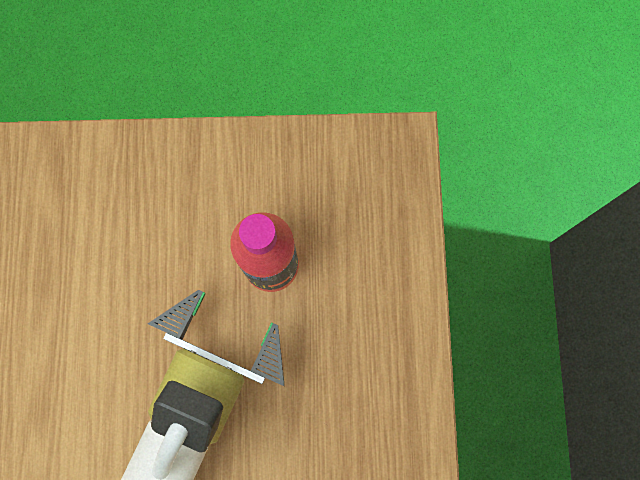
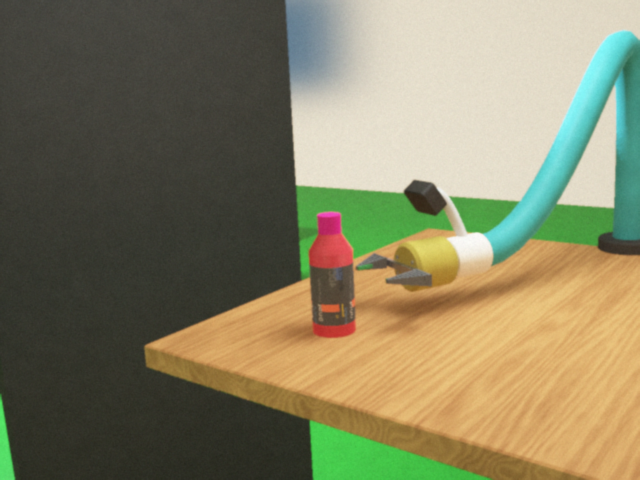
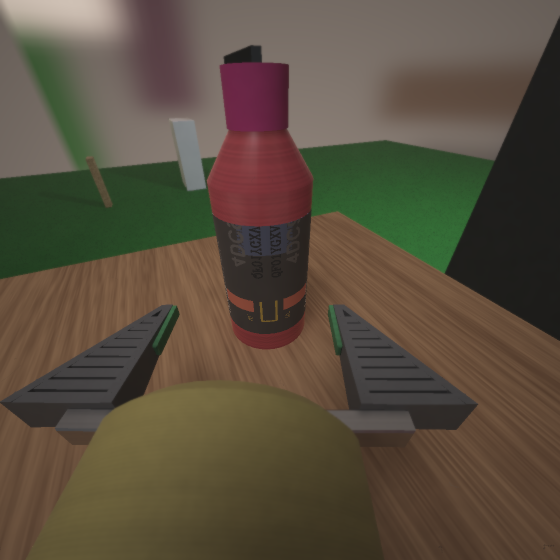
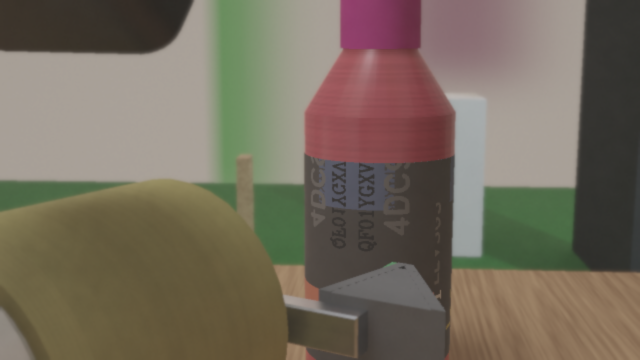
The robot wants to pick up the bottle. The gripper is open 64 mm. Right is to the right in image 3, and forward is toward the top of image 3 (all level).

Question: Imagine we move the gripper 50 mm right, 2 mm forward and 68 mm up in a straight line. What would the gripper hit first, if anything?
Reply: Nothing
